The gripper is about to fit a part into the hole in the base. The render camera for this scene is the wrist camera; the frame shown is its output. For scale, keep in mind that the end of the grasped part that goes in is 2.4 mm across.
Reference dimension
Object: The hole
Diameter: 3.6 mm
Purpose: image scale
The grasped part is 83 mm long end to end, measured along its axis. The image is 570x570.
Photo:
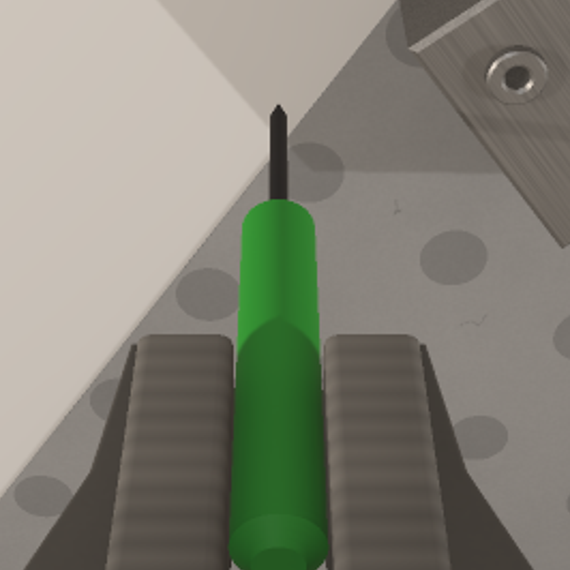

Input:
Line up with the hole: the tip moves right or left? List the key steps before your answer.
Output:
Tip at (278, 105), hole at (517, 80)
Gap along the axis ≈ 0.1 mm
Pushed straight in, it lands at (278, 104)
Its miss has a component of 240.0 px left
Scale that way ≈ 7.18 px/mm
Offset = 240.0 / 7.18 = 33.4 mm
Answer: right
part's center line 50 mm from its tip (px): (278, 327)
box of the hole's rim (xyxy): [504, 68, 530, 91]
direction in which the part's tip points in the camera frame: [0.00, -0.58, 0.82]
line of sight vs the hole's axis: 29 degrees
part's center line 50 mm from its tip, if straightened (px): (278, 327)
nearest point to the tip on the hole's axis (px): (517, 80)
